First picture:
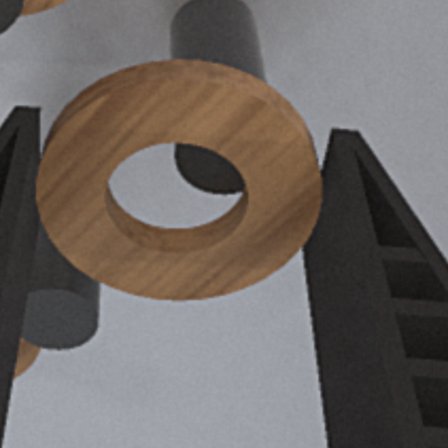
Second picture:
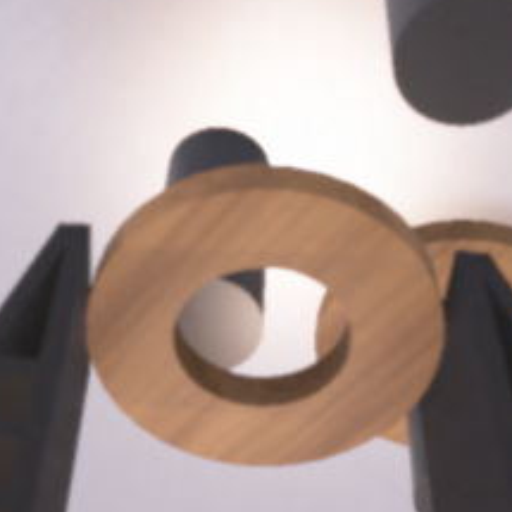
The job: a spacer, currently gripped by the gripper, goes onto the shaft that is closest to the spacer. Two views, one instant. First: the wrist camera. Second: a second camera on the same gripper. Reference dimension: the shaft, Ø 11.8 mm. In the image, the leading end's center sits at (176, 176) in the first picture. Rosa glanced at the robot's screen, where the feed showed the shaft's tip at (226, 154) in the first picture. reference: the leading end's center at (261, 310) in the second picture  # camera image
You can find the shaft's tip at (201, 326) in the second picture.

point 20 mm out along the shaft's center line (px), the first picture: (239, 274)
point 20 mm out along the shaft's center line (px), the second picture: (184, 475)
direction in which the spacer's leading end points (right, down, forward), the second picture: [0.11, -0.63, 0.77]
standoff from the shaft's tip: 0.1 cm
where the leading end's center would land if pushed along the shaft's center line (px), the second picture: (261, 306)
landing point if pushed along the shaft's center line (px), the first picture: (176, 173)

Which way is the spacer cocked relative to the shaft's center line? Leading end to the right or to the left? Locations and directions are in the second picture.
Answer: left

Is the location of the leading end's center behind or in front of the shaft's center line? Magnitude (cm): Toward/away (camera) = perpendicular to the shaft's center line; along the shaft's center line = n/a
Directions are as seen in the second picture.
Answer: 0.3 cm in front

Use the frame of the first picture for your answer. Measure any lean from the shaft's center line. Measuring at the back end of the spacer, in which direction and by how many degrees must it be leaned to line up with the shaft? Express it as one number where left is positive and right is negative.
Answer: -2°

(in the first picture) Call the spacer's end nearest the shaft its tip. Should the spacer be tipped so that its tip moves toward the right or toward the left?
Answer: Its tip should move toward the left.
